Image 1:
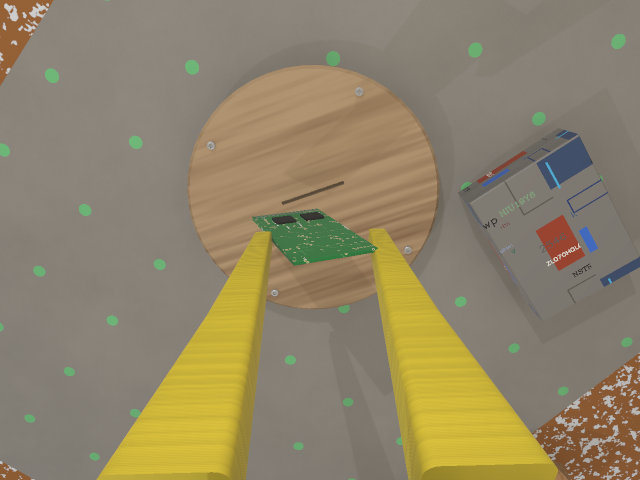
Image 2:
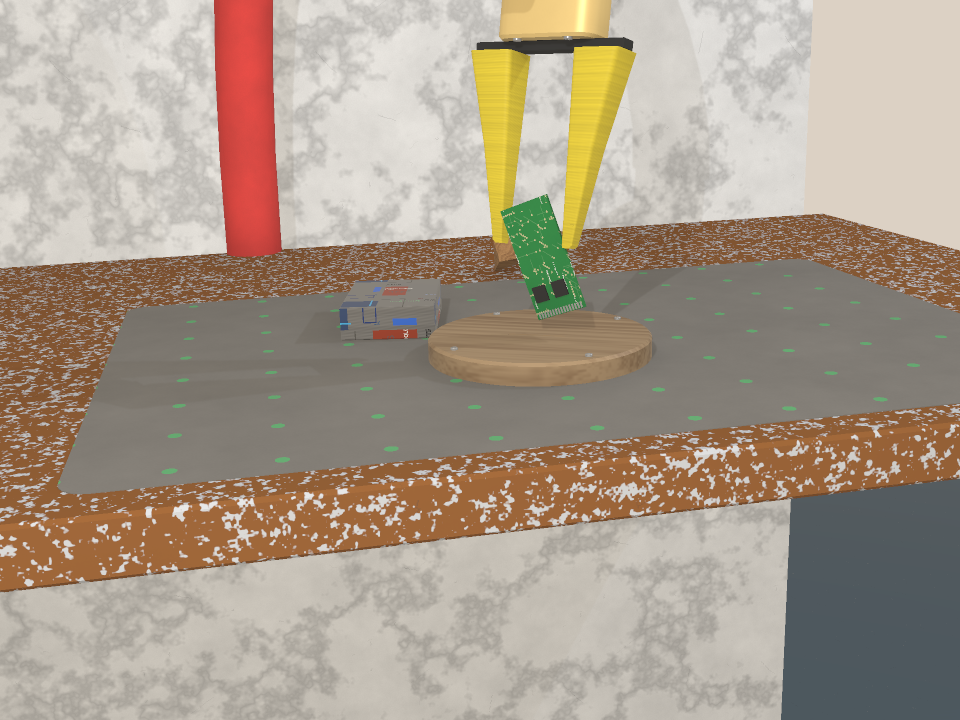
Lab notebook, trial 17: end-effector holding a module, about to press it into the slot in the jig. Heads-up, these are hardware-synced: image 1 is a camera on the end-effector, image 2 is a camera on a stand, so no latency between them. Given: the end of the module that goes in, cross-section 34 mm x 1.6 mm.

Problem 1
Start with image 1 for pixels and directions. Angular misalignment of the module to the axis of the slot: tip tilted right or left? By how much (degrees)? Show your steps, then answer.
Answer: Tip at [285, 213]
50 mm back along its center line: [320, 242]
If it were straight, that would be at [278, 252]
The difference has a component of 40.6 px right
At about 2.47 px/mm, that's 40.6 / 2.47 = 16.4 mm
Its rear end leans asin(16.4 / 50) = 19° that way, so its tip points left
So: Left, 19°
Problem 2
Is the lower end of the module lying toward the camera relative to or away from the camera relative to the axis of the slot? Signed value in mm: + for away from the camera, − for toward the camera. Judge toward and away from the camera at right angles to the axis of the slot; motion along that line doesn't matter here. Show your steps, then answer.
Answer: Image 1: tip at [285, 213], slot at [312, 193]
Image 2: tip at [562, 313], slot at [536, 335]
Let g be the gap along the axis, d the offset away from image 1's camera, and s the offset to the right in image 1
s ≈ -12.7 mm
In image 1 it looks 10.7 mm out along the axis: 0.27 g + 0.96 d + 0.09 s = 10.7
In image 2 it looks 12.4 mm out along the axis: 0.97 g + 0.19 d + 0.16 s = 12.4
Solving: g = 13.2 mm, d = 8.6 mm
So: 8.6
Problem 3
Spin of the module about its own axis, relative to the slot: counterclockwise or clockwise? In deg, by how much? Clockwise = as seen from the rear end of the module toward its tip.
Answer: Clockwise, 18°
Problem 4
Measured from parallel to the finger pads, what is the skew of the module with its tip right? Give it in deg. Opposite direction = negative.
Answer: -20
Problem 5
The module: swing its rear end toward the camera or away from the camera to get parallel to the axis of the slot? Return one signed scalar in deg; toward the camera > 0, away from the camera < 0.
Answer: -6
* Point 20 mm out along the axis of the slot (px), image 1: [312, 204]
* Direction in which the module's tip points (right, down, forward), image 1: [-0.35, -0.28, 0.89]
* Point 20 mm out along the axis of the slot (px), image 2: [536, 302]
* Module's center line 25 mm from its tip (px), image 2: [548, 273]
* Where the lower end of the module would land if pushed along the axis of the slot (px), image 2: [562, 335]
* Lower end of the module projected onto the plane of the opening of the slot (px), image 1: [286, 206]
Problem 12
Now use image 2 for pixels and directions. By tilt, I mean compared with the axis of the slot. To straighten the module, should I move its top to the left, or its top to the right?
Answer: Top to the right
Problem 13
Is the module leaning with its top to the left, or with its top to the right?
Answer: Top to the left
